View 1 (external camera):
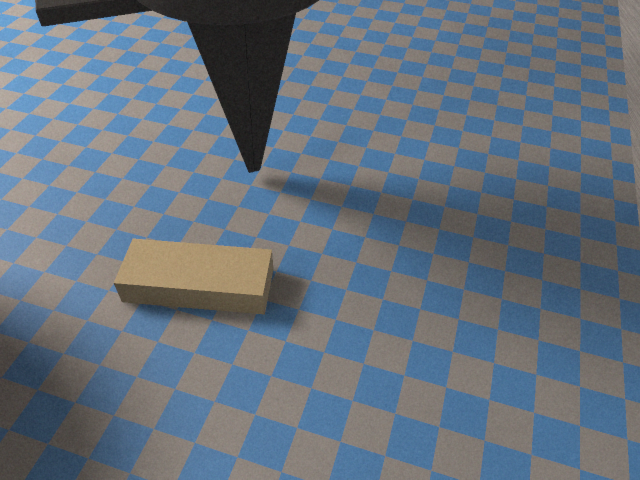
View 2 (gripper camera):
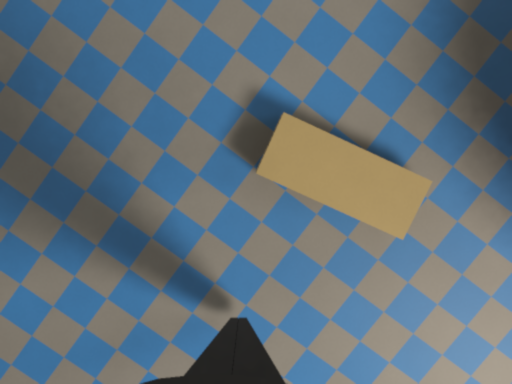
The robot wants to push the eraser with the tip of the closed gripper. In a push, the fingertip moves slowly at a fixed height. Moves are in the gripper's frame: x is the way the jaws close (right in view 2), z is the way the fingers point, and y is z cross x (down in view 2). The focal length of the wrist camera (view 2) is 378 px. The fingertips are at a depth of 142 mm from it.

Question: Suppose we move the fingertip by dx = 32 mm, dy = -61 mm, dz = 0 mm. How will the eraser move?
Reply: It slides, and turns clockwise by about 30° (seen from above).

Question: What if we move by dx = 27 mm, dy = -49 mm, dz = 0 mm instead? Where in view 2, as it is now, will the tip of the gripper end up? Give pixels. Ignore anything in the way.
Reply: (311, 193)
